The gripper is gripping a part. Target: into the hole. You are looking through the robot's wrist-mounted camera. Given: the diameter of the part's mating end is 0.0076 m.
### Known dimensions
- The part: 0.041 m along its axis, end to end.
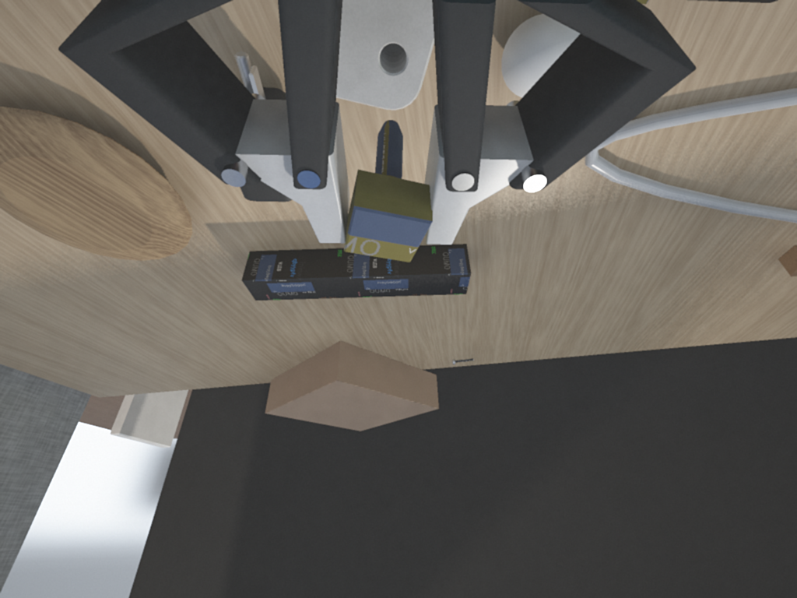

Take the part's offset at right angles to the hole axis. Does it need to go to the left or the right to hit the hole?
right

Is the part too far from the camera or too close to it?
Too far from the camera, by 7.2 mm.

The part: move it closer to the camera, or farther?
Closer

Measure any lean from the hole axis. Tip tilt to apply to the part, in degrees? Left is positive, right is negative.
+2°

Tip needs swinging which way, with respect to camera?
Away from the camera.

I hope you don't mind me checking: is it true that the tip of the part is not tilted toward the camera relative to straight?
No

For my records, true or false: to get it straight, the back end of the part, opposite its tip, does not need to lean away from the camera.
True
